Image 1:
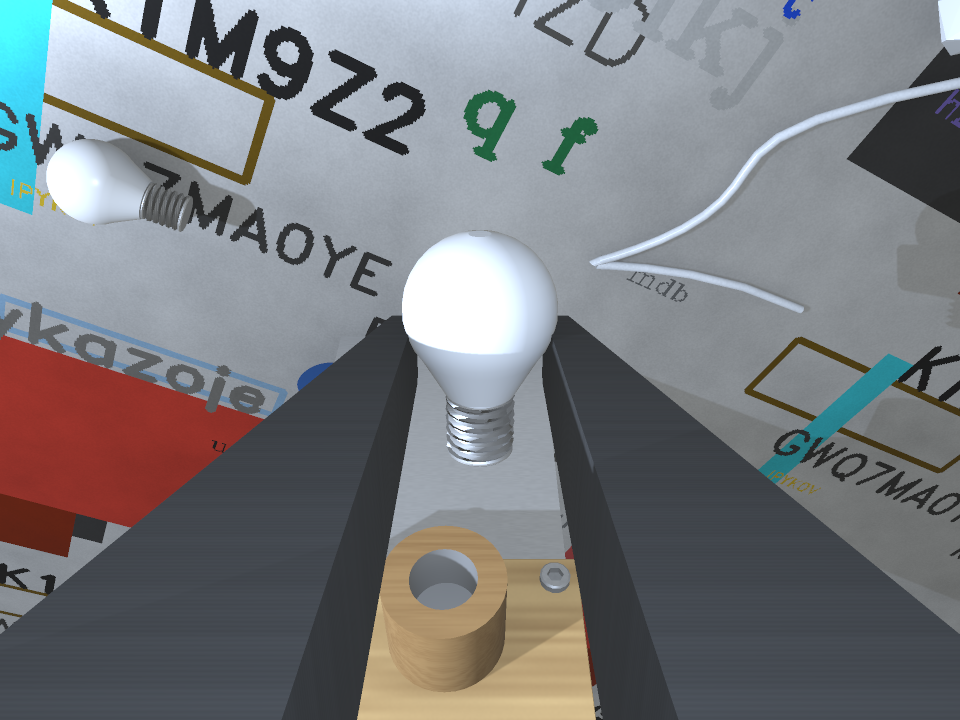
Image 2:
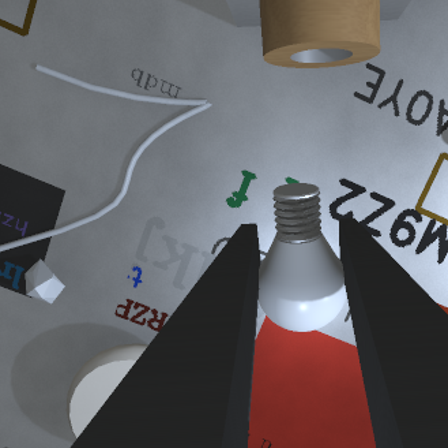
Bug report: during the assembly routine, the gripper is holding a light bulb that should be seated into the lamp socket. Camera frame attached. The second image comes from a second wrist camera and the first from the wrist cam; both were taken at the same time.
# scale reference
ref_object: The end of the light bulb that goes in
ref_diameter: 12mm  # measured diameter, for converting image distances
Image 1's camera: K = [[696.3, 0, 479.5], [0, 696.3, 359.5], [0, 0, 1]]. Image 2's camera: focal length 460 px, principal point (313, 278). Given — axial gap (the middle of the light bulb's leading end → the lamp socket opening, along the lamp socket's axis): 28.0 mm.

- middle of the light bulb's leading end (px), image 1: (480, 448)
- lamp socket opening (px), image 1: (443, 578)
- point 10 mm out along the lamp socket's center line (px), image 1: (441, 547)
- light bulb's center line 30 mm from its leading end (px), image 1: (479, 290)
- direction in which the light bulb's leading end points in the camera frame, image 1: [0.00, 0.89, 0.45]
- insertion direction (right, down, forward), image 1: [0.00, 0.77, 0.64]
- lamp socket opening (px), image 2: (321, 56)
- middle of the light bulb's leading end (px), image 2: (296, 189)
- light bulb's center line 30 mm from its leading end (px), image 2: (302, 295)
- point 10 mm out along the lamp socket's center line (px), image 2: (323, 105)
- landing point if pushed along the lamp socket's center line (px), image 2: (288, 65)
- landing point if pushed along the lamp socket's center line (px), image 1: (480, 543)
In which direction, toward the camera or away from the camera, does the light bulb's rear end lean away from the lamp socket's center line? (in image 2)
away
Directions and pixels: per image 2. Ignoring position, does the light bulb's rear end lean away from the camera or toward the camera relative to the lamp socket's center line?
away
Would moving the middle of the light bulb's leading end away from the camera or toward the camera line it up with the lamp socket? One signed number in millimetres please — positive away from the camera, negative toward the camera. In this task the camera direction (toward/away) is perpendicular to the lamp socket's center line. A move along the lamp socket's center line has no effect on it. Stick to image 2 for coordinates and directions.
-7.8
